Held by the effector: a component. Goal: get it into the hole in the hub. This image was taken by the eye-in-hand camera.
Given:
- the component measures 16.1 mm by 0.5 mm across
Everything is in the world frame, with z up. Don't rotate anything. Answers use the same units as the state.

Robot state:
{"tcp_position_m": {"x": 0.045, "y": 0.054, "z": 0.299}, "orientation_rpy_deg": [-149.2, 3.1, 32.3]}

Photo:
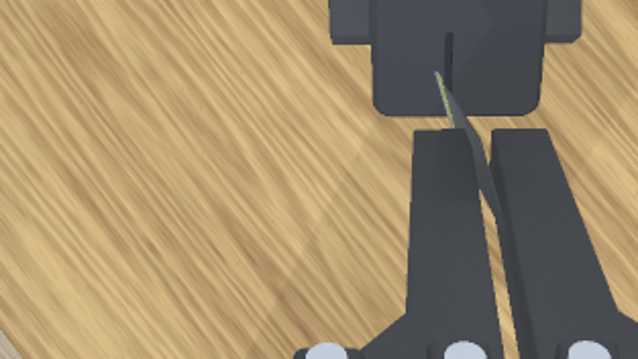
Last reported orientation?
[-149.2, 3.1, 32.3]
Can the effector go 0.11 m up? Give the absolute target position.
{"x": 0.045, "y": 0.054, "z": 0.409}
